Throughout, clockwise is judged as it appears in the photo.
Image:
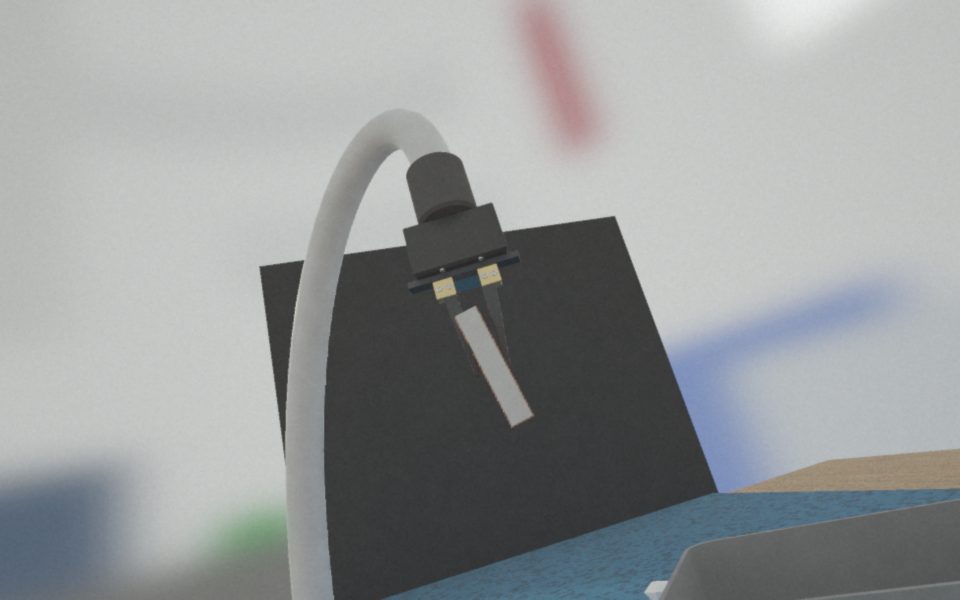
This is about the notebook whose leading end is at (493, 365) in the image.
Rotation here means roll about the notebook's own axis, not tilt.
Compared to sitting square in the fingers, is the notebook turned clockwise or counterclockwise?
counterclockwise
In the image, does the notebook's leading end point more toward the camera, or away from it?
toward
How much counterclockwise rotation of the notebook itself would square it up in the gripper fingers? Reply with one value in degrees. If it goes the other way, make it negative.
-11
